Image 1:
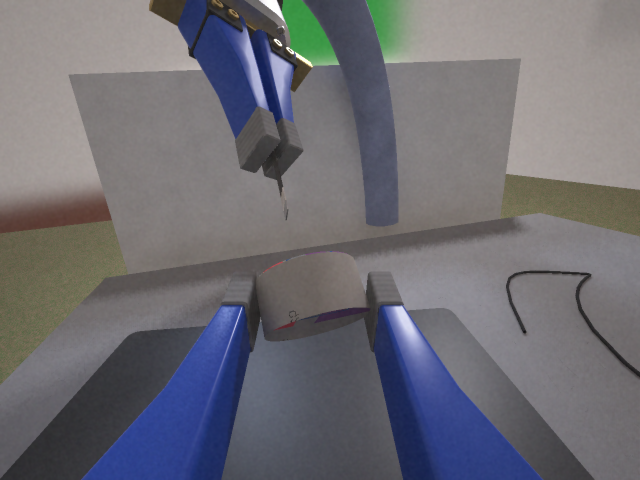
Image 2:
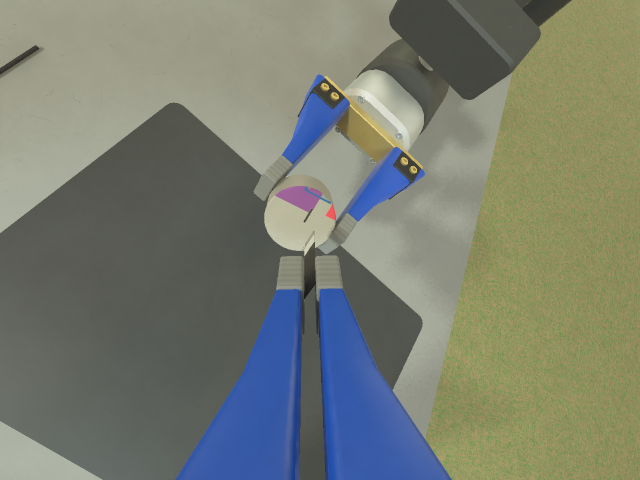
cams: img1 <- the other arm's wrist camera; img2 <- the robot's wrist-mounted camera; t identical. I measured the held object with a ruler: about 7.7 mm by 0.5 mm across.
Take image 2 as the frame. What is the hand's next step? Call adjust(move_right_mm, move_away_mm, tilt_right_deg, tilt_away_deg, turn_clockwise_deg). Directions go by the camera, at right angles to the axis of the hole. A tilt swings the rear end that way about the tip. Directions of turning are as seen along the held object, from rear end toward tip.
adjust(-0.1, 0.0, 1, 0, 0)

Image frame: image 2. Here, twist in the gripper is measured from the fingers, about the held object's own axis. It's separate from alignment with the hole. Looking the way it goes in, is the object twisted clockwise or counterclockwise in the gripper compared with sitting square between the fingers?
It's twisted clockwise in the gripper.

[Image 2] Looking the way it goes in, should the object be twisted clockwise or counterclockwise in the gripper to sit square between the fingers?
It should be twisted counterclockwise in the gripper.
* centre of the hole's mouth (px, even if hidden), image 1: (300, 270)
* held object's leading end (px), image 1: (287, 214)
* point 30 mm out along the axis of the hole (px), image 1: (283, 199)
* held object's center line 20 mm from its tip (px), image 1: (277, 173)
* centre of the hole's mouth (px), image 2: (308, 216)
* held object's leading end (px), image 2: (309, 237)
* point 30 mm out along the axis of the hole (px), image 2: (309, 245)
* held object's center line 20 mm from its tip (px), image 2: (309, 262)
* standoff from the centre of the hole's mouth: 22.7 mm
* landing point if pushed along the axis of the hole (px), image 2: (308, 215)
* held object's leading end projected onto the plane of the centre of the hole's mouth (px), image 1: (300, 270)
